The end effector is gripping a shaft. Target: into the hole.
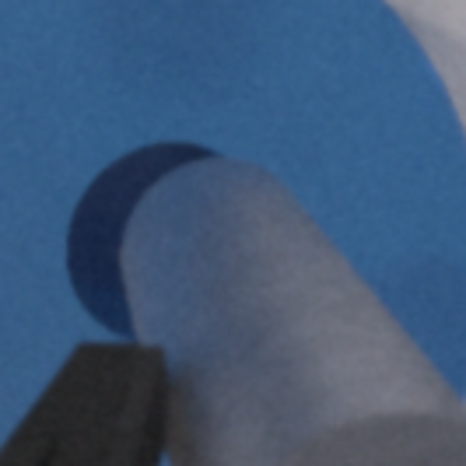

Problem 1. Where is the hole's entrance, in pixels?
(167, 241)

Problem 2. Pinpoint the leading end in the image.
(215, 250)

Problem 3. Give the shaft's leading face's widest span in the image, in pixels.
193 px

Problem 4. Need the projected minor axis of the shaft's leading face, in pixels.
177 px

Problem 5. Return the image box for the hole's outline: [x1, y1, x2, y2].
[65, 141, 264, 343]

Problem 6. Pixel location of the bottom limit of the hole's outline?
(165, 343)

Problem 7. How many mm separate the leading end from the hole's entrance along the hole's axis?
Hard to tell when looking along the axis: roughly 10 to 31 mm. A side view would help.

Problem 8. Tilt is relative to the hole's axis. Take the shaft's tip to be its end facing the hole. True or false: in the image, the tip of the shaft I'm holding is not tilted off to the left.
True

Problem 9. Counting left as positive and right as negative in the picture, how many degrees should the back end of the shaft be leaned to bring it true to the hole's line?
-5°

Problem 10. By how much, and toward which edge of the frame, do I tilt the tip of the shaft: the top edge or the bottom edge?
2° toward the bottom edge

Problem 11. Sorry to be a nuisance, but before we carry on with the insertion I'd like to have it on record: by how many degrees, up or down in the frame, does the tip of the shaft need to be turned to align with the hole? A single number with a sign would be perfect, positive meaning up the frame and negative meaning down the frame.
-2°

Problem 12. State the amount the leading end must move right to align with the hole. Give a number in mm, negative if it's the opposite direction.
0.1

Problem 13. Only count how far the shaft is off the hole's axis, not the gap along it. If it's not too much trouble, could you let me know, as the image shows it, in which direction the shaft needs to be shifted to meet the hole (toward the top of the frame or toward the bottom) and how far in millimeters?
Toward the bottom of the frame, 4.3 mm

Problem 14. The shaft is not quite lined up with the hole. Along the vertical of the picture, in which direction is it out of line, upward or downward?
Upward
